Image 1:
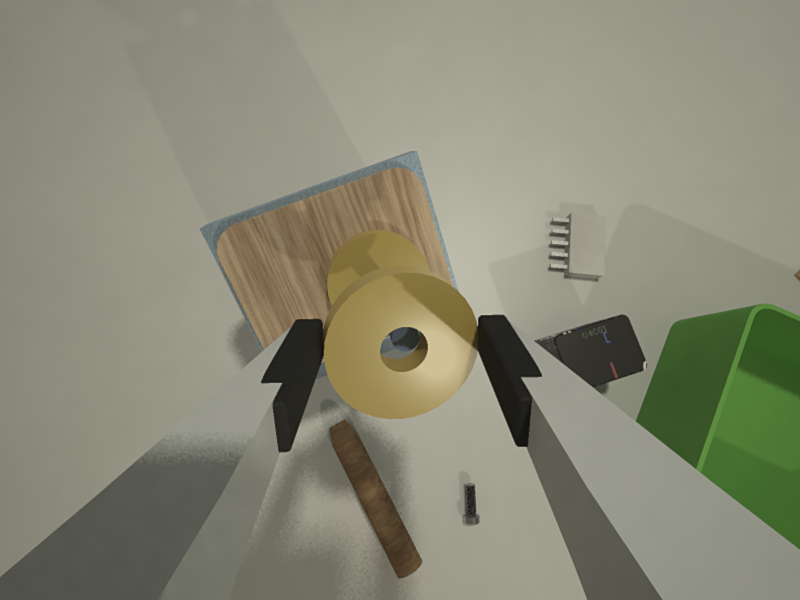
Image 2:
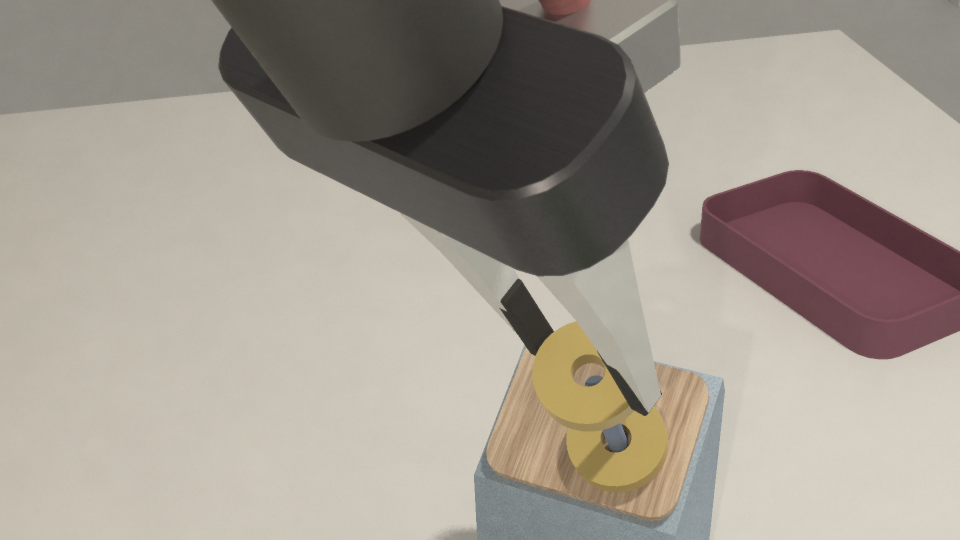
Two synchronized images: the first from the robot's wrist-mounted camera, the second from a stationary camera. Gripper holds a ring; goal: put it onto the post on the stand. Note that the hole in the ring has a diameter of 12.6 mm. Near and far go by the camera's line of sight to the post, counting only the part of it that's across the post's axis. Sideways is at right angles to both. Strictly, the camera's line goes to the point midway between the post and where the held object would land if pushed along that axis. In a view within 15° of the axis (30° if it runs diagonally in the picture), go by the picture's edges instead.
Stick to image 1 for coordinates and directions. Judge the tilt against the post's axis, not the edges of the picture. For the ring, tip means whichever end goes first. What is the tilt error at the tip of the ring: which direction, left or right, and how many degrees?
Left, 2°

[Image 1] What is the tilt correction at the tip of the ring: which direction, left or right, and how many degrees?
Right, 2°

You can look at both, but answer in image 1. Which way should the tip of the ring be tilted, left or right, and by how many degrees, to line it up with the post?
Right, 2 degrees

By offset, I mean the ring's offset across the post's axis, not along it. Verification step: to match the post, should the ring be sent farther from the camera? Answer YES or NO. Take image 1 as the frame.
YES

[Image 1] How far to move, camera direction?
1.7 mm away from the camera.

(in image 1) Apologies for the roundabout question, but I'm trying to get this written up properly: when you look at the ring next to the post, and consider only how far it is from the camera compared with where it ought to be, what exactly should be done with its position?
Move it farther from the camera

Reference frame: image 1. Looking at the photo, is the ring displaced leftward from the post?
Yes

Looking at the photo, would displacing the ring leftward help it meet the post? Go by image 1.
No

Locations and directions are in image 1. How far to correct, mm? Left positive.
-2.0 mm
